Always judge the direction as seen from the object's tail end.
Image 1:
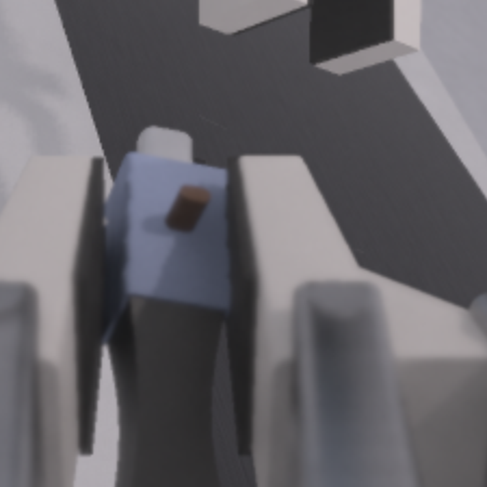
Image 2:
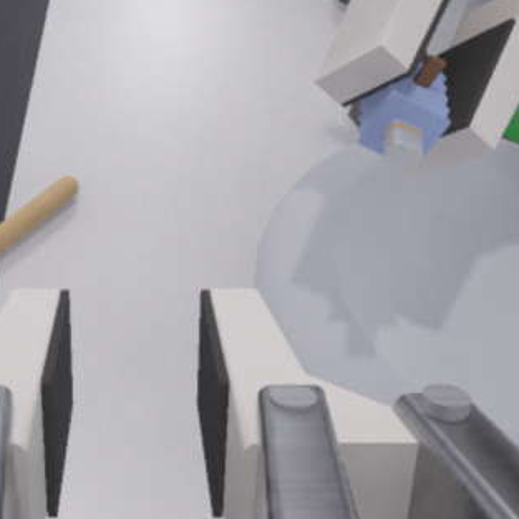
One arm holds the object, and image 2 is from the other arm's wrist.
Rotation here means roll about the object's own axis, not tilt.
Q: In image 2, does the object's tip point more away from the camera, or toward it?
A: toward
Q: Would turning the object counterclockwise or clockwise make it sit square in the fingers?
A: counterclockwise
